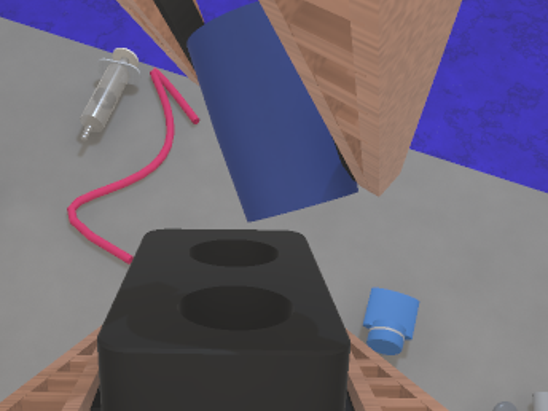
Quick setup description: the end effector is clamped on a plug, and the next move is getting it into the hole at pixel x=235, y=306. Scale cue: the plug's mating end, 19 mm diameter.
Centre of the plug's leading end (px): [302, 207]
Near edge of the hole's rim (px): [231, 330]
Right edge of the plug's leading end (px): [357, 191]
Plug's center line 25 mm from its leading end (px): [257, 39]
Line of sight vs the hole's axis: 68°
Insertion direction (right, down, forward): [0.00, 0.94, 0.33]
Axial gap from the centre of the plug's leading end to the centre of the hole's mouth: 19.2 mm
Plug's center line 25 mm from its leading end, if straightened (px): [312, 25]
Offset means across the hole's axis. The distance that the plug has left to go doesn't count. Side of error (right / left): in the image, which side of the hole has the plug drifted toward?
Right
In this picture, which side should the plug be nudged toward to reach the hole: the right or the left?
It should be nudged toward the left.
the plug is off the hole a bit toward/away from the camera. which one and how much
toward, 7.2 mm
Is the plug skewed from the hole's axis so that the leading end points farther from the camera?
No
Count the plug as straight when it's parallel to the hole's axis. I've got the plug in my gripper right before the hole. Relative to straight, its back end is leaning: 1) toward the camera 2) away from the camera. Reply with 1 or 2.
2
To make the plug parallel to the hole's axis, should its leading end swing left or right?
Left
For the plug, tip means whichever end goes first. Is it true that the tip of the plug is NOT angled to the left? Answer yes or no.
yes
